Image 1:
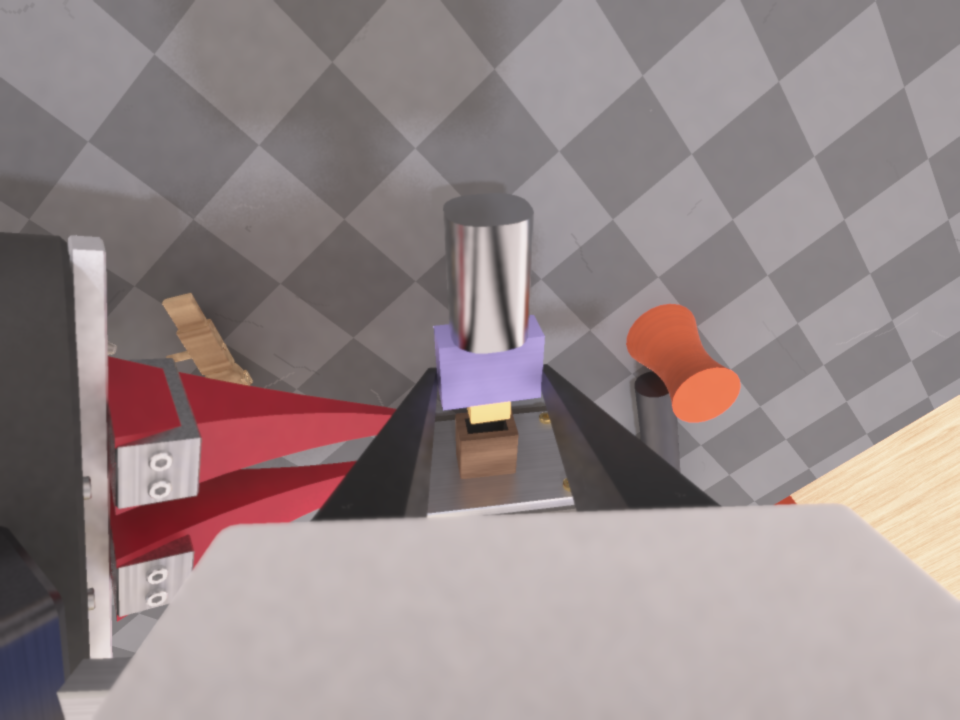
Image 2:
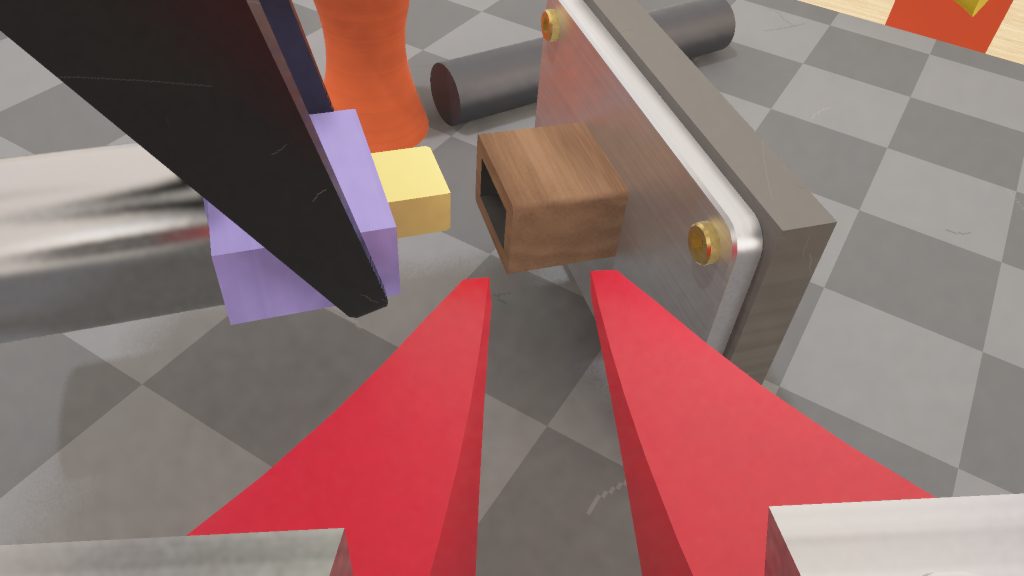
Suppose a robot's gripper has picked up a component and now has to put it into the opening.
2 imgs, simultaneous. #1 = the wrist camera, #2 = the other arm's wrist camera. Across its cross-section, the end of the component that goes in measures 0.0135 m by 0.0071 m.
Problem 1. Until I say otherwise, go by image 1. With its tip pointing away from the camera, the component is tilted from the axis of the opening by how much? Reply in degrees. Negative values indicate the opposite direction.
0

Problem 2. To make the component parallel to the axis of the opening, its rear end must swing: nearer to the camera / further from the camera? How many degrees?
0°

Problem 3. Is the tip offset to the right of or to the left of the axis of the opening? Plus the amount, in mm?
right, 0.7 mm

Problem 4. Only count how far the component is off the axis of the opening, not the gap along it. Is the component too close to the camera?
Yes.

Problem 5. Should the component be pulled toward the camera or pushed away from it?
pushed

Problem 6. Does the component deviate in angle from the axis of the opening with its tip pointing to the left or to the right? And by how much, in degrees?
right, 1°

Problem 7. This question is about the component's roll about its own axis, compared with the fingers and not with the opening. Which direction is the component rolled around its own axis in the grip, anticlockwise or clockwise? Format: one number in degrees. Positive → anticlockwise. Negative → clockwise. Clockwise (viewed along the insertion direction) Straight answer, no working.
9
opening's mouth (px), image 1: (486, 424)
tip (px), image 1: (488, 414)
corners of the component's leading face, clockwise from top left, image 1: (468, 410), (504, 405), (509, 418), (472, 423)
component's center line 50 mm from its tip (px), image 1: (488, 286)
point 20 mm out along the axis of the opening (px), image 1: (487, 380)
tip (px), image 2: (440, 186)
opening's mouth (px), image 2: (492, 203)
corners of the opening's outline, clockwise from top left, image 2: (481, 157), (506, 211), (503, 250), (480, 196)
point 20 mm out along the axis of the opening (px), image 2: (373, 219)
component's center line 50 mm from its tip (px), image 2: (100, 236)
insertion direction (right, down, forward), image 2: [0.96, -0.16, 0.25]
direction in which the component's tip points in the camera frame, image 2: [0.95, -0.18, 0.26]
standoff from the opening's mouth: 9.0 mm
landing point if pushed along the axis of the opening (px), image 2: (494, 179)
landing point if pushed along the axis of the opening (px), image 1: (488, 433)

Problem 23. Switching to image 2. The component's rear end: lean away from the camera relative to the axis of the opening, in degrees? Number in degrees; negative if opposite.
-1

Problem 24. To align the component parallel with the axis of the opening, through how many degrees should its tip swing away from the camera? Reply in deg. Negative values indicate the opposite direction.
-1
